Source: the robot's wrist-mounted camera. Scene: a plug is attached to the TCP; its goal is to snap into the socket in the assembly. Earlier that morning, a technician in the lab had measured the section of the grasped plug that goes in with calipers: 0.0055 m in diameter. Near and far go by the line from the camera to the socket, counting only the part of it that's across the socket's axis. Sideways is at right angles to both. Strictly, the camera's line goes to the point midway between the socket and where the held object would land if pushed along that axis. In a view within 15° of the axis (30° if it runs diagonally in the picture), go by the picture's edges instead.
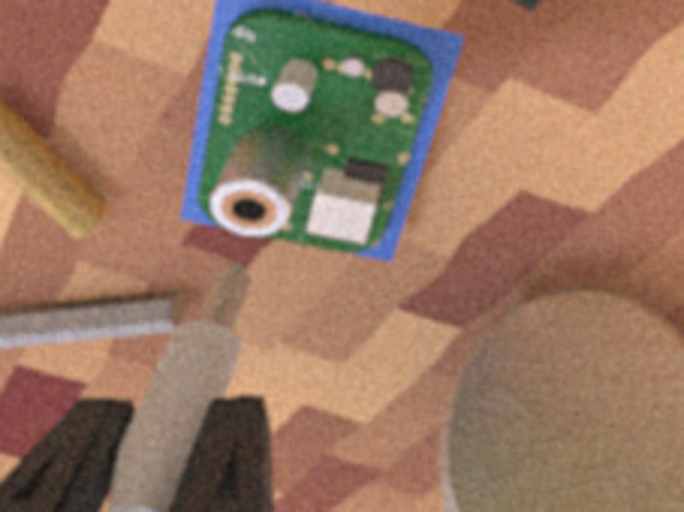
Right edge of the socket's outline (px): (266, 214)
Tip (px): (235, 273)
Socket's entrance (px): (249, 209)
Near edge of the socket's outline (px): (253, 198)
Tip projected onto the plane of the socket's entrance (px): (257, 221)
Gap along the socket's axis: 9.3 mm
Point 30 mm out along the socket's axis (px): (165, 406)
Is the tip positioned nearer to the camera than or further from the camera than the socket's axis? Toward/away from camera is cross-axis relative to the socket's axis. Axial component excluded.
Further
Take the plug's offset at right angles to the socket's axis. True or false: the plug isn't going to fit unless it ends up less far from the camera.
True
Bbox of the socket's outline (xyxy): [231, 197, 267, 222]
